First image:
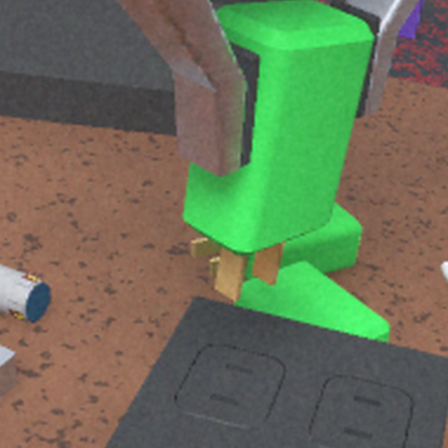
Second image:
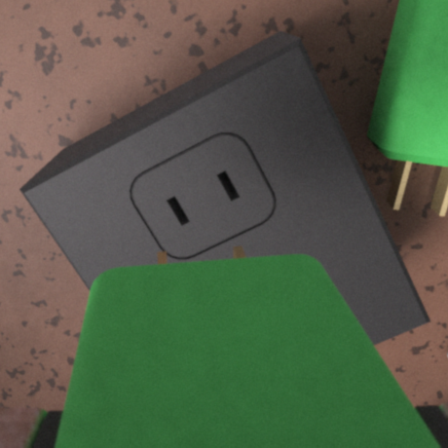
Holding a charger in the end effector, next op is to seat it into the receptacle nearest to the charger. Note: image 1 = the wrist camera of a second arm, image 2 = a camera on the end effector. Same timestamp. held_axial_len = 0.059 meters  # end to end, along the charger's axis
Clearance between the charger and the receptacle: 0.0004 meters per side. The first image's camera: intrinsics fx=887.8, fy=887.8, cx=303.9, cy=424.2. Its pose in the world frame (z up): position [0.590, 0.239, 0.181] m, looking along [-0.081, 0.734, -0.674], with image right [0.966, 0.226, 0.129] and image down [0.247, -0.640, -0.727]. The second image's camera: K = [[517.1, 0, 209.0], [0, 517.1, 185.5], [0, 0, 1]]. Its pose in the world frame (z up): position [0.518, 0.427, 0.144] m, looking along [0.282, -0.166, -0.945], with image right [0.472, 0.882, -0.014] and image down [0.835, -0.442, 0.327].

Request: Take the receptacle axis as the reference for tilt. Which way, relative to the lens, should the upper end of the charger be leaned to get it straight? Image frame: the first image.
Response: Toward the lens

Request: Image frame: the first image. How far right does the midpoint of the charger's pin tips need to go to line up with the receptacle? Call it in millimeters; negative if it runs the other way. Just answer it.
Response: -0.9

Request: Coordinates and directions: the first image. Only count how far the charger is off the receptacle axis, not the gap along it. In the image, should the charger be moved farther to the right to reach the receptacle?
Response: No

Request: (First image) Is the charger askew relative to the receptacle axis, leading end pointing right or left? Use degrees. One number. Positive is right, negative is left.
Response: -4

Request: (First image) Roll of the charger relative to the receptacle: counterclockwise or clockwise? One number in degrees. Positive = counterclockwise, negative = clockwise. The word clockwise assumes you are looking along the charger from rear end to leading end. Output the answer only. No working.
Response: -26

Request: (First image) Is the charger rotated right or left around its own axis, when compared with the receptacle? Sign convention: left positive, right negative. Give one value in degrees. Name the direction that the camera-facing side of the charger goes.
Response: +26
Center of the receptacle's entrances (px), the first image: (232, 383)
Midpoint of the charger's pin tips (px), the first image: (245, 287)
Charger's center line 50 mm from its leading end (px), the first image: (287, 65)
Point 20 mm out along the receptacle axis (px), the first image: (238, 319)
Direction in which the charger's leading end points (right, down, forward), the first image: [-0.20, 0.77, 0.60]
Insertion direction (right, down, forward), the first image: [-0.13, 0.73, 0.67]
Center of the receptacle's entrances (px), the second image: (203, 198)
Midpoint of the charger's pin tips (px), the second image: (200, 264)
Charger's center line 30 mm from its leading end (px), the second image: (222, 386)
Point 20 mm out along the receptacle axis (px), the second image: (200, 236)
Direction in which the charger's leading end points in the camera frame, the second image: [-0.10, -0.33, 0.94]
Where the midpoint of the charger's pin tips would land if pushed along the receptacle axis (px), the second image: (204, 202)
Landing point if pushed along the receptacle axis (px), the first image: (235, 385)

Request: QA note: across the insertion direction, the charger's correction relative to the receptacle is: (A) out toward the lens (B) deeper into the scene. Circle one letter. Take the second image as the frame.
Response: A

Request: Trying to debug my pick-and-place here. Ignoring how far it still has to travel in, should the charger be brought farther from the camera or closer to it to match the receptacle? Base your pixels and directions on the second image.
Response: Closer

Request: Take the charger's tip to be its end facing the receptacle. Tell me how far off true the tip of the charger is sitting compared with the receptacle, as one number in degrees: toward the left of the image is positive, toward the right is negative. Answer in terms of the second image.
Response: 7°
